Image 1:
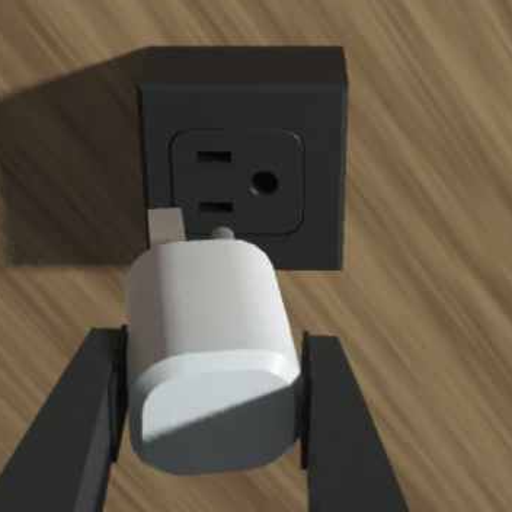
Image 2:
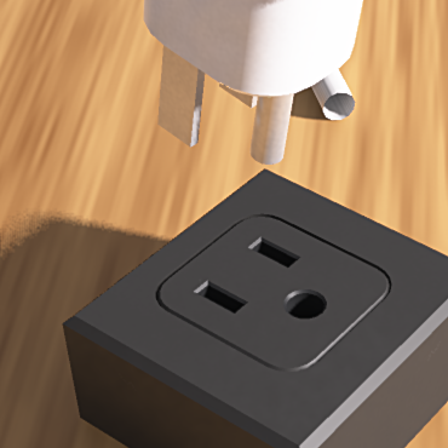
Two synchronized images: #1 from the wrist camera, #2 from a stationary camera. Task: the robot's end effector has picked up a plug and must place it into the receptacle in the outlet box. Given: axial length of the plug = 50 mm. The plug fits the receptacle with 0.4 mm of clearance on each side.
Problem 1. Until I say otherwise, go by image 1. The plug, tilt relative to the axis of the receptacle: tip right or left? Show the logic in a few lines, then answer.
Tip at [191, 237]
50 mm back along its center line: [219, 423]
If it were straight, that would be at [160, 430]
The difference has a component of 57.3 px right
At about 6.83 px/mm, that's 57.3 / 6.83 = 8.4 mm
Its tail end leans asin(8.4 / 50) = 10° that way, so its tip points left
Answer: Left
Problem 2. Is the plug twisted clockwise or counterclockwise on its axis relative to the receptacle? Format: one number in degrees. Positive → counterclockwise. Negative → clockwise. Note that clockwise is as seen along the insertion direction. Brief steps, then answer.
Across its tip, its midline runs from [149, 240] to [233, 235]
Matched to the receptacle, that would run from [149, 241] to [233, 234]
So it's rolled about 2° clockwise
Answer: -2
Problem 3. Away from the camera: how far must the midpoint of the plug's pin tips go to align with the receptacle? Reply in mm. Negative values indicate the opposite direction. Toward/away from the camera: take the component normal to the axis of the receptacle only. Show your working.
Image 1: tip at [191, 237], receptacle at [237, 183]
Image 2: tip at [235, 134], receptacle at [274, 287]
Let g be the gap along the axis, d the offset away from image 1's camera, and s the offset to the right in image 1
s ≈ -7.9 mm
In image 1 it looks 11.2 mm out along the axis: 0.51 g + 0.86 d + 0.03 s = 11.2
In image 2 it looks 22.0 mm out along the axis: 0.74 g - 0.45 d - 0.5 s = 22.0
Solving: g = 23.9 mm, d = -0.9 mm
Answer: 0.9
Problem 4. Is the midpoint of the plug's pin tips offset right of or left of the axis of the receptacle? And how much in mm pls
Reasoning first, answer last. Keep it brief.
Tip at [191, 237], receptacle at [237, 183]
Gap along the axis ≈ 23.9 mm
Pushed straight in, it lands at [201, 175]
Its miss has a component of 36.5 px left
Scale that way ≈ 4.6 px/mm
Offset = 36.5 / 4.6 = 7.9 mm
Answer: 7.9 mm left
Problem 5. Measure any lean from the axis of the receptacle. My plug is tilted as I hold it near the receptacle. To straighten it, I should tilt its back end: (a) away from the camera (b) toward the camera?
a
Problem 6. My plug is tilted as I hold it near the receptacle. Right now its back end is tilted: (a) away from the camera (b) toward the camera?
b
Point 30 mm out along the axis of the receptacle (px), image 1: [229, 264]
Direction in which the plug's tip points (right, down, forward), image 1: [-0.14, -0.39, 0.91]
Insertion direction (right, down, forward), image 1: [0.04, -0.41, 0.91]
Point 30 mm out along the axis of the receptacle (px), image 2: [268, 125]
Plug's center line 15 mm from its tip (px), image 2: [246, 50]
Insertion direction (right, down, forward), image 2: [-0.03, 0.73, 0.68]
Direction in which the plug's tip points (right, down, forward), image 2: [-0.18, 0.66, 0.73]
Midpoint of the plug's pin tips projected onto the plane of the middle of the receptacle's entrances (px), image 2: [242, 260]
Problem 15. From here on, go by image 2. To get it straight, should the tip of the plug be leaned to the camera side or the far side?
Lean it 6° to the camera side.
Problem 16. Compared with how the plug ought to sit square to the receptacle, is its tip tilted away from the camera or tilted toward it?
Away from the camera
